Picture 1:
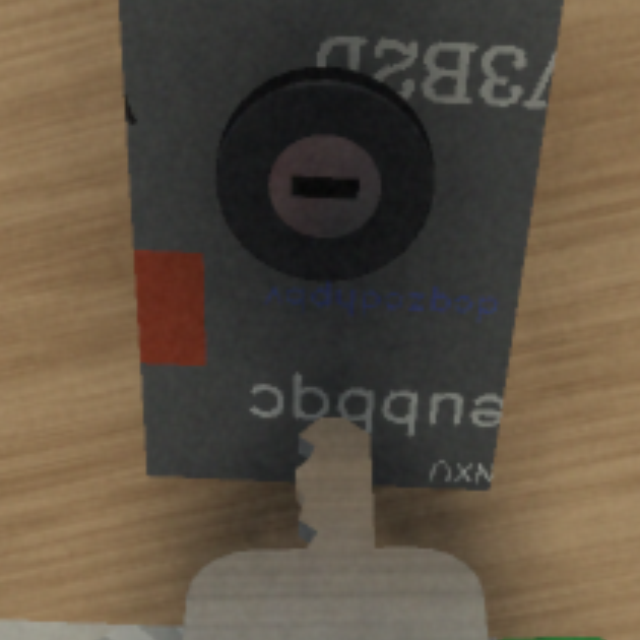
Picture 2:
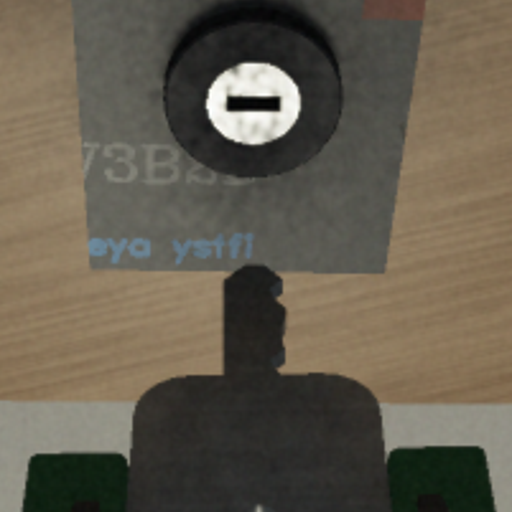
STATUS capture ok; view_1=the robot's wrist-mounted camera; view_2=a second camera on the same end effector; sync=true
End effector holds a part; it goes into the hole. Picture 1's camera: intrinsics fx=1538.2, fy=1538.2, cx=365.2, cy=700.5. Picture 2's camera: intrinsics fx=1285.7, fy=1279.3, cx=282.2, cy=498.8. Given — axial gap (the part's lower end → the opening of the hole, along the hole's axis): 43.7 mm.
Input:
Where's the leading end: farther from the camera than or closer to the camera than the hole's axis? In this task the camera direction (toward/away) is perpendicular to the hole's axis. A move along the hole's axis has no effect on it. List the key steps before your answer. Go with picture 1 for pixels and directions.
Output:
Picture 1: leading end at (331, 425), hole at (324, 187)
Picture 2: leading end at (254, 271), hole at (253, 104)
Let g be the gap along the axis, d the offset away from picture 1's camera, and s the offset to the right in picture 1
s ≈ 1.5 mm
In picture 1 it looks 24.0 mm out along the axis: 0.49 g + 0.87 d - 0.01 s = 24.0
In picture 2 it looks 20.5 mm out along the axis: 0.53 g - 0.85 d - 0.07 s = 20.5
Solving: g = 43.7 mm, d = 3.0 mm
Answer: Farther

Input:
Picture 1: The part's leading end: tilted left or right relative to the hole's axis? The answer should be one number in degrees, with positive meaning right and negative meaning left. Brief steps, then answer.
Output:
Leading end at (331, 425)
30 mm back along its center line: (335, 627)
If it were straight, that would be at (328, 624)
The difference has a component of 7.7 px right
At about 10.7 px/mm, that's 7.7 / 10.7 = 0.7 mm
Its tail end leans asin(0.7 / 30) = 1° that way, so its leading end points left
Answer: -1

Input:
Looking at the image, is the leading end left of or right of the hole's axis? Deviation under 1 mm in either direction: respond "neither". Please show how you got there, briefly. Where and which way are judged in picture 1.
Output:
Leading end at (331, 425), hole at (324, 187)
Gap along the axis ≈ 43.7 mm
Pushed straight in, it lands at (336, 210)
Its miss has a component of 11.8 px right
Scale that way ≈ 8.01 px/mm
Offset = 11.8 / 8.01 = 1.5 mm
Answer: Right

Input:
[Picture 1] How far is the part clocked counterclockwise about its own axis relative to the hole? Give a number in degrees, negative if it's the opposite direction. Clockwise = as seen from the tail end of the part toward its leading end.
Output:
3
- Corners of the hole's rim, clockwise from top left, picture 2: (226, 95), (282, 96), (280, 113), (225, 111)
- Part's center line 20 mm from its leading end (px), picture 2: (256, 378)
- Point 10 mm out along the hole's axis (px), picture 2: (256, 141)
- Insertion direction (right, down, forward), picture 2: [-0.05, -0.76, 0.65]
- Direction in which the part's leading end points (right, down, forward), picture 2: [-0.03, -0.75, 0.66]
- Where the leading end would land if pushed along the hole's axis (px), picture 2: (244, 86)

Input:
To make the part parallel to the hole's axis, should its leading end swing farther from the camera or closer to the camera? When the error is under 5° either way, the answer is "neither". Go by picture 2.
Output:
neither

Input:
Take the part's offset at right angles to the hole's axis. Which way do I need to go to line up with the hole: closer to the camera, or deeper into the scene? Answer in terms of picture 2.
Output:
Deeper into the scene.
